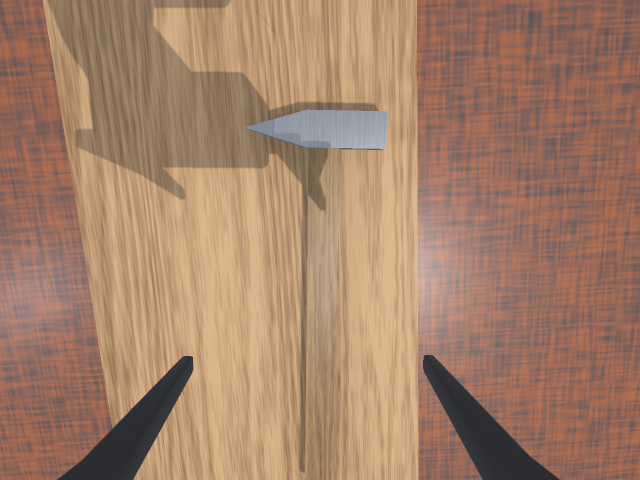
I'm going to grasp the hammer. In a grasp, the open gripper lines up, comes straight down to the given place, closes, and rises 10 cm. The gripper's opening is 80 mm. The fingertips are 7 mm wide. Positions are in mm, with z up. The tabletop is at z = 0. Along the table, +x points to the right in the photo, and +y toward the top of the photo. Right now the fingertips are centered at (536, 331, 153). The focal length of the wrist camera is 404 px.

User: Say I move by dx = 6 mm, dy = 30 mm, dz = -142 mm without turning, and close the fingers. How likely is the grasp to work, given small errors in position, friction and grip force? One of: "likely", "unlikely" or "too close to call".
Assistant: too close to call

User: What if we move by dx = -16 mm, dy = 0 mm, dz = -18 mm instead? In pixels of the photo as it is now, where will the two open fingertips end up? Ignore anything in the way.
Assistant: (164, 340) and (369, 340)

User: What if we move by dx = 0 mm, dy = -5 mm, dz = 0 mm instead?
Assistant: (194, 376) and (422, 375)

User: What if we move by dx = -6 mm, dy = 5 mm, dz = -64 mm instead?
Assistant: (216, 291) and (377, 291)

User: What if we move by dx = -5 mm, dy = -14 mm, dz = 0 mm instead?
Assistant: (179, 399) and (406, 397)

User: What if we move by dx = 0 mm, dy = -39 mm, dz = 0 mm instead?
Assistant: (199, 462) and (418, 459)

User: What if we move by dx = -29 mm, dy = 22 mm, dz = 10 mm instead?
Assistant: (84, 315) and (342, 315)

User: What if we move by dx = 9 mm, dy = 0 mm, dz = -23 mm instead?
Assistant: (231, 334) and (428, 334)
